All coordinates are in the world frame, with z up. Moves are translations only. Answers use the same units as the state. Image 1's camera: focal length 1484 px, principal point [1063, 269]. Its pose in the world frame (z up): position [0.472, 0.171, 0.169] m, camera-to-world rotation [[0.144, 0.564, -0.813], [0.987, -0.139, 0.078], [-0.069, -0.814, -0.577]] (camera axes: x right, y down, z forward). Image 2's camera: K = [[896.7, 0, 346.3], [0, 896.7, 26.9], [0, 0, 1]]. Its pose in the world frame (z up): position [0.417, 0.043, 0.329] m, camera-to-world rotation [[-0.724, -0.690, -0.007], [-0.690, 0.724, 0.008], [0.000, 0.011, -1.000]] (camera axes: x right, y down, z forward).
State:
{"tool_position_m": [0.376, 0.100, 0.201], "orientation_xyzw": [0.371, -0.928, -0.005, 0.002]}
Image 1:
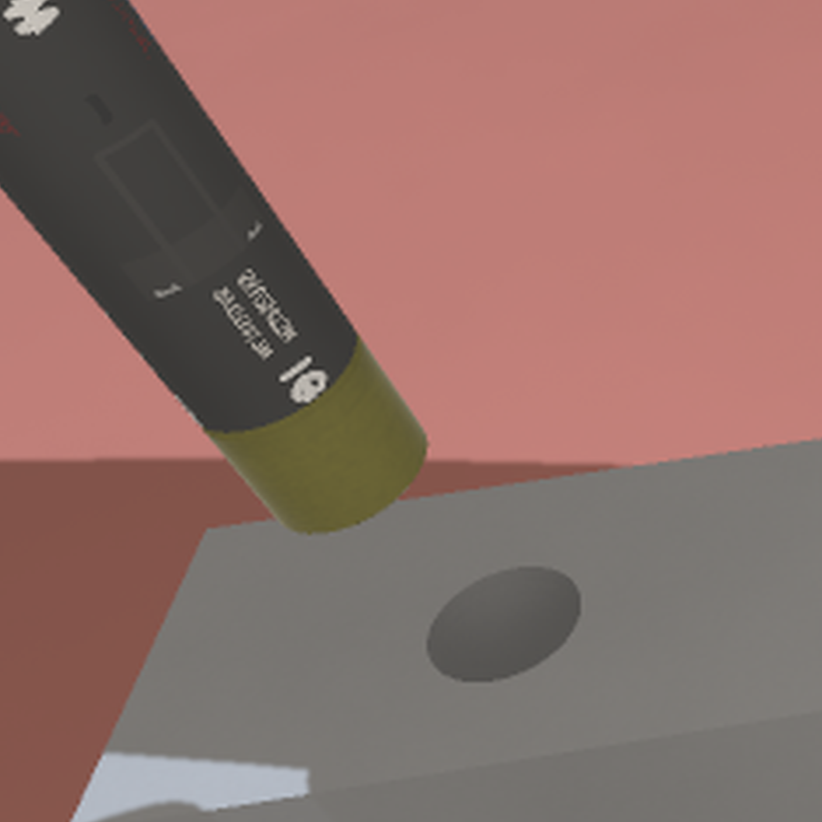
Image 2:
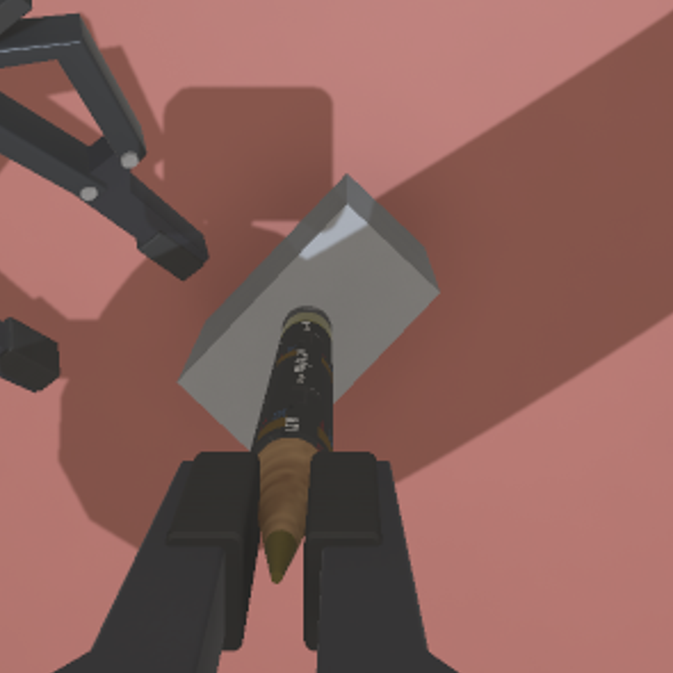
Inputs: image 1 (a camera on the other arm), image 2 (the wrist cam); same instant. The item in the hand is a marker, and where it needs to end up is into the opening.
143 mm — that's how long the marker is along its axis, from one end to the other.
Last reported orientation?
[0.371, -0.928, -0.005, 0.002]

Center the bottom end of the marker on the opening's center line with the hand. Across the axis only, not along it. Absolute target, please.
[0.372, 0.106, 0.201]
